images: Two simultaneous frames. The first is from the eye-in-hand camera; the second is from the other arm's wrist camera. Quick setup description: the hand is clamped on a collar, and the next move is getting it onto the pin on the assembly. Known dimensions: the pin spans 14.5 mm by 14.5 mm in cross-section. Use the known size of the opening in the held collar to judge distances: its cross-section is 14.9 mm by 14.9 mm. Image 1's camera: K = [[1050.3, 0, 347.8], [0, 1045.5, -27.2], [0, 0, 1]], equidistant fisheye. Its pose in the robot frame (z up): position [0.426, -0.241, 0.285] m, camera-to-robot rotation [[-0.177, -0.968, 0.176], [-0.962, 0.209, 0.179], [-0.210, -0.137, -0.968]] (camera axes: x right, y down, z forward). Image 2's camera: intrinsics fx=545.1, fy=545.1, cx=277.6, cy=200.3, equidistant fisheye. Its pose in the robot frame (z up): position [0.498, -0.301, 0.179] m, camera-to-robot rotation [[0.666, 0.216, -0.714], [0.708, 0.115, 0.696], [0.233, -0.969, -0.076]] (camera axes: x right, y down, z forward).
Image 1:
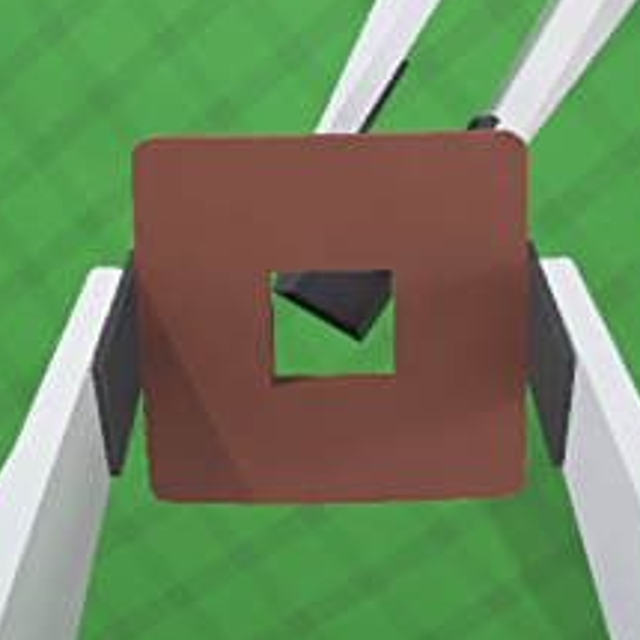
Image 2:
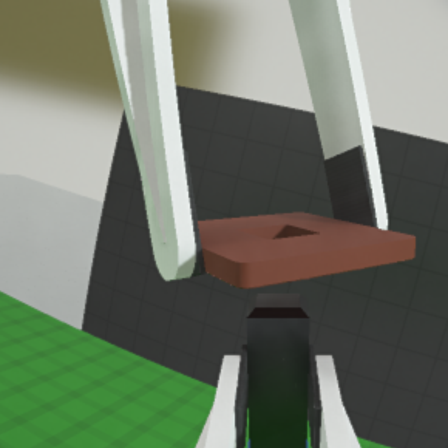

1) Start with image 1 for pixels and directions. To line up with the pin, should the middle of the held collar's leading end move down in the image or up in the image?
up
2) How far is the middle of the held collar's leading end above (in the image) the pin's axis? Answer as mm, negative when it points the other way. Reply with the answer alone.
-2.6
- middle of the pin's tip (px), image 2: (278, 300)
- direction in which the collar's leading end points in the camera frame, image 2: [-0.01, 0.99, 0.12]
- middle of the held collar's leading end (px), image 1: (333, 319)
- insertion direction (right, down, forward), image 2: [0.00, 0.99, 0.13]
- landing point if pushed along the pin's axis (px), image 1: (333, 297)
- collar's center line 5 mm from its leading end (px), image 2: (278, 231)
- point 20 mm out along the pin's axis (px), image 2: (278, 218)
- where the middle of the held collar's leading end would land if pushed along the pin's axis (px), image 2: (278, 296)
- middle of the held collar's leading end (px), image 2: (278, 252)
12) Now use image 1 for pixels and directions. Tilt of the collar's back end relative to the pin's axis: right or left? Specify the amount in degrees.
left, 1 deg
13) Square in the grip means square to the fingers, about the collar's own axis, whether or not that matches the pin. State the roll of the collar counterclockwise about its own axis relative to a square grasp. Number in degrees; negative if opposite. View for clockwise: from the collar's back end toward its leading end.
0
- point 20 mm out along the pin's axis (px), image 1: (347, 318)
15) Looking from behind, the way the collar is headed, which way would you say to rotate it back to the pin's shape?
Clockwise.
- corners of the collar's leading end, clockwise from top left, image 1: (137, 135), (520, 127), (518, 479), (156, 486)
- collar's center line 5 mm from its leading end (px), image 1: (332, 329)
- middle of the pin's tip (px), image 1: (345, 279)
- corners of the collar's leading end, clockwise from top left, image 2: (150, 244), (301, 228), (418, 258), (240, 290)
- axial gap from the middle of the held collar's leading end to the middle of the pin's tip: 11.2 mm
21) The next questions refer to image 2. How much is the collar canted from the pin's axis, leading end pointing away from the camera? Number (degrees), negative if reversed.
0
